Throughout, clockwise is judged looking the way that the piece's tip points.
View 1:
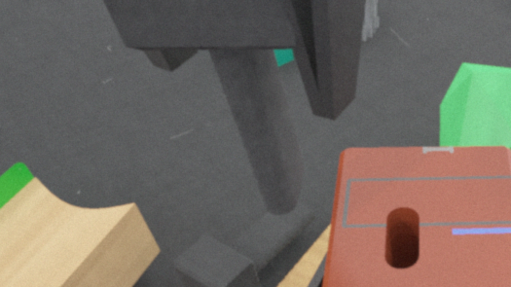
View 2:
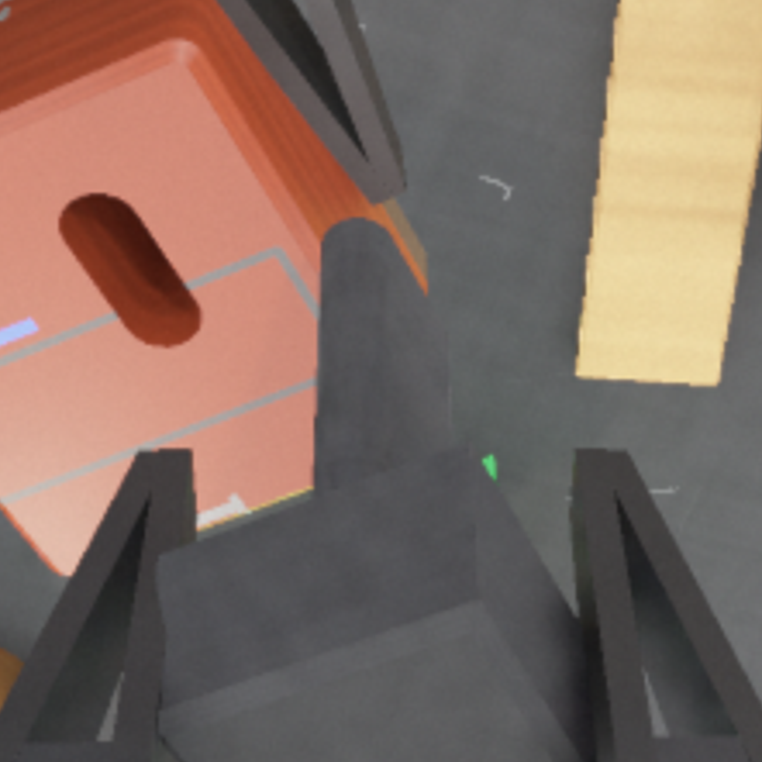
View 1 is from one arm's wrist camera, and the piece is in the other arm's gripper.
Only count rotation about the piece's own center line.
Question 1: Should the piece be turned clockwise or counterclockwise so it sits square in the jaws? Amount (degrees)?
Clockwise, 26 deg
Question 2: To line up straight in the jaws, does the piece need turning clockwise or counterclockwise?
Clockwise
